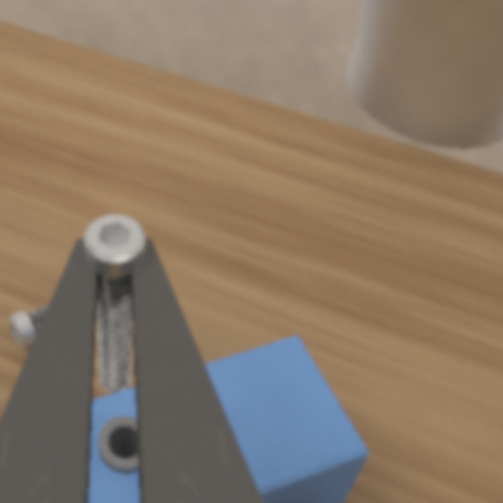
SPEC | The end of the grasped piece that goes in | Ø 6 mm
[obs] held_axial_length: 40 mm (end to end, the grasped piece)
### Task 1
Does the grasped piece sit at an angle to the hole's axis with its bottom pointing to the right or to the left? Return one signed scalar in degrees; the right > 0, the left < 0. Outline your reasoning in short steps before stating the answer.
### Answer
Bottom at (114, 378)
30 mm back along its center line: (114, 277)
If it were straight, that would be at (124, 276)
The difference has a component of 9.6 px to the left
At about 6.22 px/mm, that's 9.6 / 6.22 = 1.5 mm
Its upper end leans asin(1.5 / 30) = 3° that way, so its bottom points to the right
Answer: 3

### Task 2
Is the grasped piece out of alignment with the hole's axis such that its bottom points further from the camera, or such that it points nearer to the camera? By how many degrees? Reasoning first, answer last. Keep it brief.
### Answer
Bottom at (114, 378)
30 mm back along its center line: (114, 277)
If it were straight, that would be at (124, 276)
The difference has a component of 2.0 px nearer to the camera
At about 5.15 px/mm, that's 2.0 / 5.15 = 0.4 mm
Its upper end leans asin(0.4 / 30) = 1° that way, so its bottom points further from the camera
Answer: Further, 1°

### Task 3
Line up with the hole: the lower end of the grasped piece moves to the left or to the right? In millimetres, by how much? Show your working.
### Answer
Bottom at (114, 378), hole at (125, 440)
Gap along the axis ≈ 25.8 mm
Pushed straight in, it lands at (108, 447)
Its miss has a component of 16.2 px to the left
Scale that way ≈ 4.87 px/mm
Offset = 16.2 / 4.87 = 3.3 mm
Answer: Right, 3.3 mm

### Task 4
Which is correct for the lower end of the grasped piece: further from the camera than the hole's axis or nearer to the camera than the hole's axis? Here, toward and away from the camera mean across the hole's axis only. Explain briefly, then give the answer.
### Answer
Bottom at (114, 378), hole at (125, 440)
Gap along the axis ≈ 25.8 mm
Pushed straight in, it lands at (108, 447)
Its miss has a component of 8.9 px nearer to the camera
Scale that way ≈ 4.87 px/mm
Offset = 8.9 / 4.87 = 1.8 mm
Answer: Nearer

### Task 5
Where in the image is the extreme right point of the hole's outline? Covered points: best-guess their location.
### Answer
(141, 443)

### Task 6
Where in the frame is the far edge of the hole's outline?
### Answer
(126, 424)

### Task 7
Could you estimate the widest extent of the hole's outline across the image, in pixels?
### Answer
34 px

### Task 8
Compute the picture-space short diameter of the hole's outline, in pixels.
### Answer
32 px

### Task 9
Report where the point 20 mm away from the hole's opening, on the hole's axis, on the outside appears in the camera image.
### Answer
(131, 388)

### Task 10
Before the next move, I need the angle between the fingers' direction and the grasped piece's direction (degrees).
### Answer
66°
